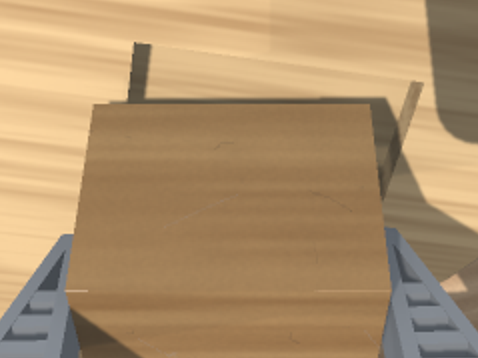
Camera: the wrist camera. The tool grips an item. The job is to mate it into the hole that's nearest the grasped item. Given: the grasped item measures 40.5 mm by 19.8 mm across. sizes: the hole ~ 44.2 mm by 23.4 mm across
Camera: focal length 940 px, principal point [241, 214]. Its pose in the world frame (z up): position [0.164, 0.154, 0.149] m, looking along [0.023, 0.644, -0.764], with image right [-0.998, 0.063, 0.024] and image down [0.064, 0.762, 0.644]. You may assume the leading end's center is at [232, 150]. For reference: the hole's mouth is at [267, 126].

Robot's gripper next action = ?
Tilt the item's tail end 2 deg right and 10 deg closer to the camera, pivoting on its leading end. Twist it 10 deg clockwise, as seen from its tail end. Move the item 5.6 mm right and 1.5 mm closer to the camera. Then slide it straight in.
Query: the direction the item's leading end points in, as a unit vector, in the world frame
[-0.04, -0.18, -0.98]
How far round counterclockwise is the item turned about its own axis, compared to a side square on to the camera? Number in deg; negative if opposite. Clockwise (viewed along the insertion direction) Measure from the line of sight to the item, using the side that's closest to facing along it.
1
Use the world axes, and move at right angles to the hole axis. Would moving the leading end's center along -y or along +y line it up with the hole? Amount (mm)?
-y, 1.4 mm
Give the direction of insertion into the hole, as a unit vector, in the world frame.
[0.00, 0.00, -1.00]
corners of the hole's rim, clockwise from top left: [133, 42], [424, 82], [383, 200], [119, 168]
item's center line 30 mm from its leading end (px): [229, 311]
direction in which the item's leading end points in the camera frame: [0.01, -0.77, 0.64]
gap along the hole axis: 3.6 mm
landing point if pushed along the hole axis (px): [231, 136]
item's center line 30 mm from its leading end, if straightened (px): [236, 286]
